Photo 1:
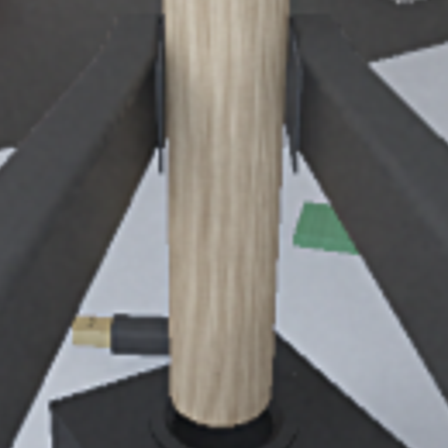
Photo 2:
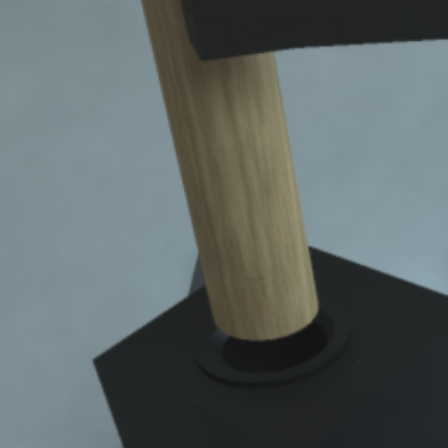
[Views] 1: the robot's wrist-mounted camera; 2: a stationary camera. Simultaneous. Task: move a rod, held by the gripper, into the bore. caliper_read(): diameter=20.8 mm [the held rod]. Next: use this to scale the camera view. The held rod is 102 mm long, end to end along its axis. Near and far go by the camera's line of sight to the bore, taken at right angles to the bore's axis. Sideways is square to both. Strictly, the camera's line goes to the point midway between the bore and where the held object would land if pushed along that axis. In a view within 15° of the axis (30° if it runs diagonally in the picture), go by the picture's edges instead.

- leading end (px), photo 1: [220, 391]
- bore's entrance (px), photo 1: [223, 415]
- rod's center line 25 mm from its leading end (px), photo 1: [222, 299]
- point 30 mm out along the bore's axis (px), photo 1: [230, 304]
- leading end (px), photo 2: [266, 310]
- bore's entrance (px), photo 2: [272, 336]
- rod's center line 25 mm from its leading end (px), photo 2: [244, 204]
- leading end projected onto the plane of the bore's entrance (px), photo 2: [273, 338]
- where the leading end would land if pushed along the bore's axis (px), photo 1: [219, 415]
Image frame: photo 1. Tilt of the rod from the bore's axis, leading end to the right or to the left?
right
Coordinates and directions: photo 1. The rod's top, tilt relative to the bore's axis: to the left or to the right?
left
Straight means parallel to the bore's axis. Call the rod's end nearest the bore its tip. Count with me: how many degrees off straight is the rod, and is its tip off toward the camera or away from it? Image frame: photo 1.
3 degrees, away from the camera.
